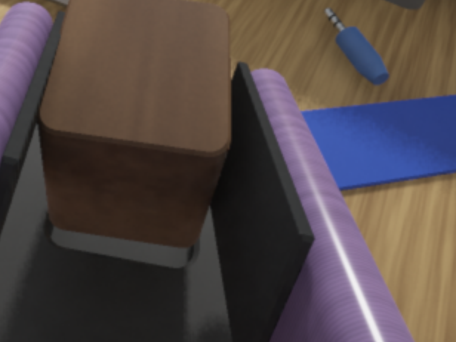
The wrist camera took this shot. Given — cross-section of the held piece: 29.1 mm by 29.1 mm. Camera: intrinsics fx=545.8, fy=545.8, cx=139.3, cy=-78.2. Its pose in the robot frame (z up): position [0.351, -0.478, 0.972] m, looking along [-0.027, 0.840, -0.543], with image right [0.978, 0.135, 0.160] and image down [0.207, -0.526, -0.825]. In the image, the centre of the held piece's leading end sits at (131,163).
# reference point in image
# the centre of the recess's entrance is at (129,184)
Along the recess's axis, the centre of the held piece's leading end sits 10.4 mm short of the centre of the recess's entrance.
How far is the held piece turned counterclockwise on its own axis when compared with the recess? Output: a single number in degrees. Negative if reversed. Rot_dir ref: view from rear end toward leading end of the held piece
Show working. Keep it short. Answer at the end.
Across its leading end, its midline runs from (64,153) to (199,173)
Matched to the recess, that would run from (65,152) to (199,175)
So it's rolled about 1° counterclockwise
So: 1
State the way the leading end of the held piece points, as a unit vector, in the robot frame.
[0.08, 0.14, -0.99]
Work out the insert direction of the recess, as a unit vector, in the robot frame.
[0.08, 0.00, -1.00]
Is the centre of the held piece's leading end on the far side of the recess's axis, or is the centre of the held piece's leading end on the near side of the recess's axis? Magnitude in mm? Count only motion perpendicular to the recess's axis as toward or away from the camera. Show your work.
Leading end at (131,163), recess at (129,184)
Gap along the axis ≈ 10.4 mm
Pushed straight in, it lands at (128,192)
Its miss has a component of 8.5 px to the near side
Scale that way ≈ 4.36 px/mm
Offset = 8.5 / 4.36 = 1.9 mm
So: 1.9 mm to the near side
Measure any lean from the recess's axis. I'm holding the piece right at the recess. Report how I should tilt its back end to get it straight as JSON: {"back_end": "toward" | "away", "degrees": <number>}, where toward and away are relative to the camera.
{"back_end": "away", "degrees": 8}
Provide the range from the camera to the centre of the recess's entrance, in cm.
13.3 cm
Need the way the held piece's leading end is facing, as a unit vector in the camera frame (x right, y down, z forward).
[-0.06, 0.76, 0.65]
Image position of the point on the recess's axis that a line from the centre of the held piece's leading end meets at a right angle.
(133,155)
